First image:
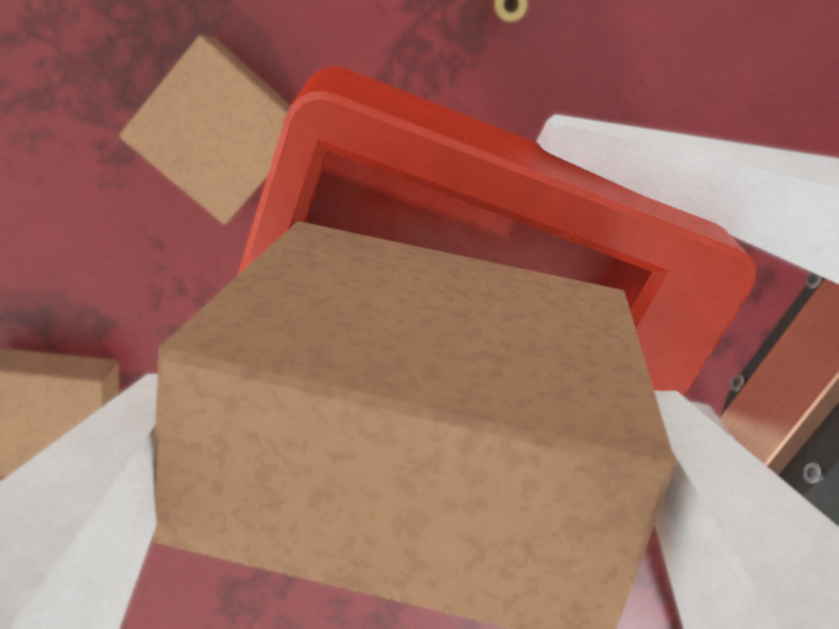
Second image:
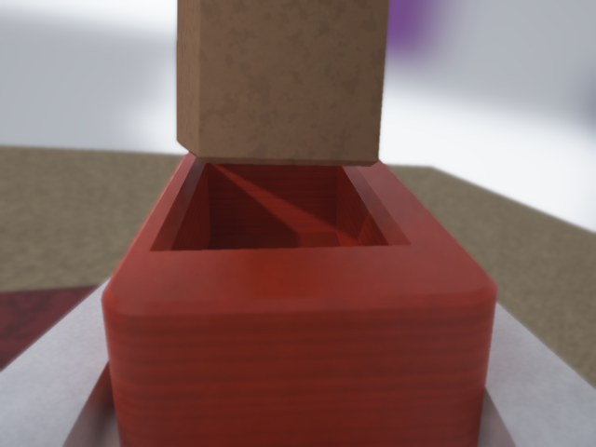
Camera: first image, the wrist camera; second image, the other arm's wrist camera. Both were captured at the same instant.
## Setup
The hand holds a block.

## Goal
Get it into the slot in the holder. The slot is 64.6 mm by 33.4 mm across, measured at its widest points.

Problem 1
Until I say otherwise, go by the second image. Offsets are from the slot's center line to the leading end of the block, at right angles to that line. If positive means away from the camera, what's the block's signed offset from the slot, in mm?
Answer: +1.8 mm
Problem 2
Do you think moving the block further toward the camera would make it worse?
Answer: No
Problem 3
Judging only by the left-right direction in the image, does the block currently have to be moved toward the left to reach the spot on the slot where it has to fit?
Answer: No
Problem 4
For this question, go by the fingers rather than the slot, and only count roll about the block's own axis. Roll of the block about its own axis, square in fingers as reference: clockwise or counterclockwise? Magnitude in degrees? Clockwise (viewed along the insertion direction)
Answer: clockwise, 8.1°
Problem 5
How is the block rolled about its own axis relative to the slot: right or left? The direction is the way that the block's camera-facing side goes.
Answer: right
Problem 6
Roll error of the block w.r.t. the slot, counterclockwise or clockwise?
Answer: counterclockwise
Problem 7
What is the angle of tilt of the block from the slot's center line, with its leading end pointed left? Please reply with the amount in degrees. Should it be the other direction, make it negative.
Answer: 2.9
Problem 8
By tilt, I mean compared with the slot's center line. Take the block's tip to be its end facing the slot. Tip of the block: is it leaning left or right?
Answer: Left.
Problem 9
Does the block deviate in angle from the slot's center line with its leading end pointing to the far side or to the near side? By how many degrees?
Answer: near side, 8.9°
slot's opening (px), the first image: x=460, y=294
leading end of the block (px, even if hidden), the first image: x=444, y=323
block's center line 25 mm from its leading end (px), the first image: x=427, y=384
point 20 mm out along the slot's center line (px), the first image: x=464, y=347
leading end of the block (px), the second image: x=255, y=153
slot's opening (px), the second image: x=275, y=185
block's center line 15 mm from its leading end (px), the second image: x=257, y=75
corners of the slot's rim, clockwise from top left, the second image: x=206, y=152, x=337, y=151, x=395, y=240, x=165, y=246
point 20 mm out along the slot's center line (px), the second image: x=274, y=82
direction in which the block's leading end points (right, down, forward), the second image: [-0.04, 0.98, 0.17]
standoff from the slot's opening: 6.1 mm
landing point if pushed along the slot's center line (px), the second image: x=255, y=183
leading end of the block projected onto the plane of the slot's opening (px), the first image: x=444, y=308
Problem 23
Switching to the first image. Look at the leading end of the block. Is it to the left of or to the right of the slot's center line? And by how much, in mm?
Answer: left, 3.3 mm
